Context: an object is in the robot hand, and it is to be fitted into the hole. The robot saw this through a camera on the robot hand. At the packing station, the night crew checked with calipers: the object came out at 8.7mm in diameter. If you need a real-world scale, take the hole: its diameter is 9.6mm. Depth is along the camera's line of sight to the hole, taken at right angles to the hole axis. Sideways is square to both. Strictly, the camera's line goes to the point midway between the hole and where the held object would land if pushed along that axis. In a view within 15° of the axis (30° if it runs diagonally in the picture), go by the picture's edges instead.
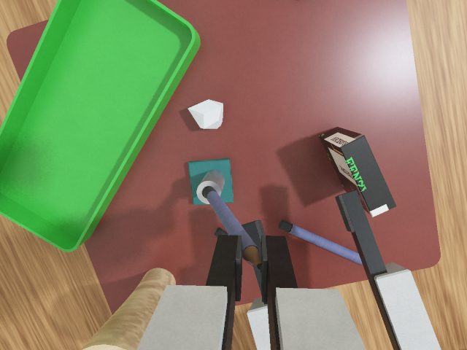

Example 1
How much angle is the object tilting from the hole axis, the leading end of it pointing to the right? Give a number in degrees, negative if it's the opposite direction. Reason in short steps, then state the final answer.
Leading end at [209, 191]
50 mm back along its center line: [228, 219]
If it were straight, that would be at [198, 215]
The difference has a component of 28.8 px to the right
At about 1.68 px/mm, that's 28.8 / 1.68 = 17.1 mm
Its back end leans asin(17.1 / 50) = 20° that way, so its leading end points to the left
=> -20
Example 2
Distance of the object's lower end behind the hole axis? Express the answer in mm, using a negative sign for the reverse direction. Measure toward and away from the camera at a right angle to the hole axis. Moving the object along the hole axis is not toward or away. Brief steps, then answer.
Leading end at [209, 191], hole at [208, 192]
Gap along the axis ≈ 1.3 mm
Pushed straight in, it lands at [209, 191]
Its miss has a component of 1.4 px toward the viewer
Scale that way ≈ 1.27 px/mm
Offset = 1.4 / 1.27 = 1.1 mm
=> -1.1
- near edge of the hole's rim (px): [211, 187]
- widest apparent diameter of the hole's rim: 13 px
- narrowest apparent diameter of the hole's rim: 12 px
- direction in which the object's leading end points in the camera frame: [-0.29, -0.28, 0.91]
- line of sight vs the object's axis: 24°
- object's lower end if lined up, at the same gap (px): [208, 193]
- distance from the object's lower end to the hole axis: 1.1 mm
